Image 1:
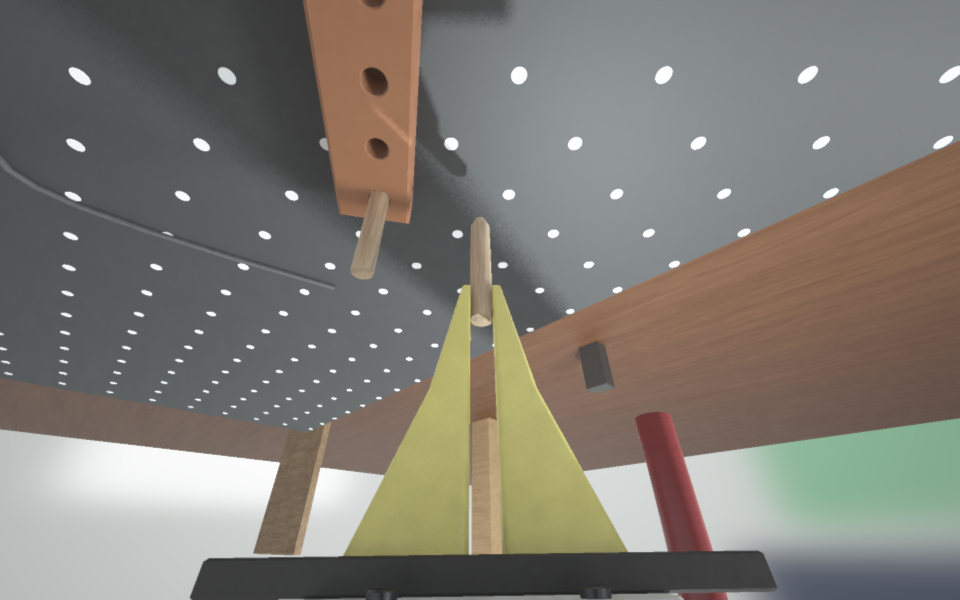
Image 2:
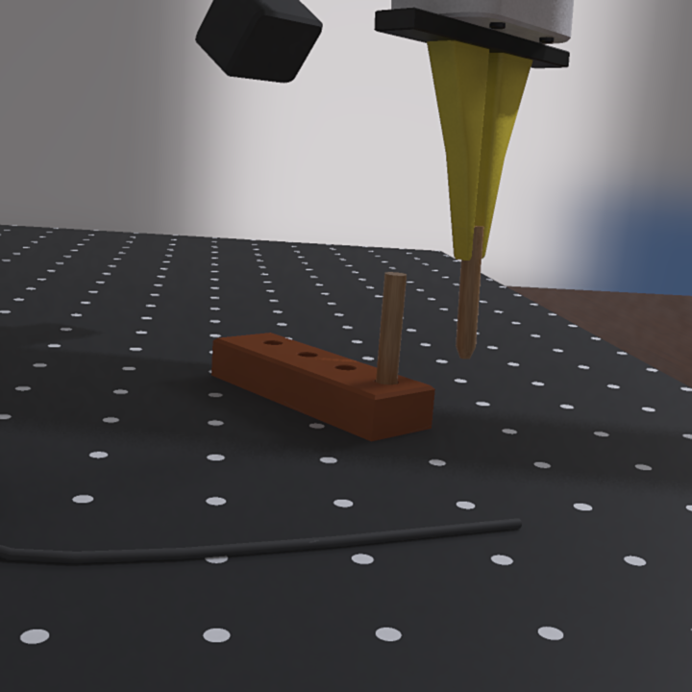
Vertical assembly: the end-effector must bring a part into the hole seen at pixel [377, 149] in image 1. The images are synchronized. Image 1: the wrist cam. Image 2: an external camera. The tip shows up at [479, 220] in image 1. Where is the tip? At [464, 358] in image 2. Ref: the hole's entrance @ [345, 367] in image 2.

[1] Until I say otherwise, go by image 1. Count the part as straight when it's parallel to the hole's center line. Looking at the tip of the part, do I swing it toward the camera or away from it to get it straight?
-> Toward
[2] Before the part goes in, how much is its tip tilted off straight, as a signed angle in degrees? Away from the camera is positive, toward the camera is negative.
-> +2°
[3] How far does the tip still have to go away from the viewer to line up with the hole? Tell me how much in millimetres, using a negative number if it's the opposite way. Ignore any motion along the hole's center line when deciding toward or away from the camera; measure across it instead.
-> -20.2
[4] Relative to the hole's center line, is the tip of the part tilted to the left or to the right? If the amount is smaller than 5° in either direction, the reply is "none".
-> none
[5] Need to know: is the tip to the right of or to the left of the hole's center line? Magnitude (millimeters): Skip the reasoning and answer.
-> Right, 38.2 mm
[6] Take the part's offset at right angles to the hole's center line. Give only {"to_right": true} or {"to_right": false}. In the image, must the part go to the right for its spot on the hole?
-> {"to_right": false}
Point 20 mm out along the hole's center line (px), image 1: [366, 188]
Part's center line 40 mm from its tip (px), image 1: [481, 304]
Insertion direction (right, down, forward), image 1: [-0.01, -0.82, 0.57]
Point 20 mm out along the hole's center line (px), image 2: [349, 309]
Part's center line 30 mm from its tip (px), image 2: [470, 273]
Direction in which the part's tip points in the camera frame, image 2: [-0.04, 0.98, 0.19]
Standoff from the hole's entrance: 3.9 mm
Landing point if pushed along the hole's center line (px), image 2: [463, 368]
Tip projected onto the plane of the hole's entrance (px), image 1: [479, 213]
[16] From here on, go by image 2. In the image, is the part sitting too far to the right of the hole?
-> Yes
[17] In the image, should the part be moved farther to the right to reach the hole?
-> No
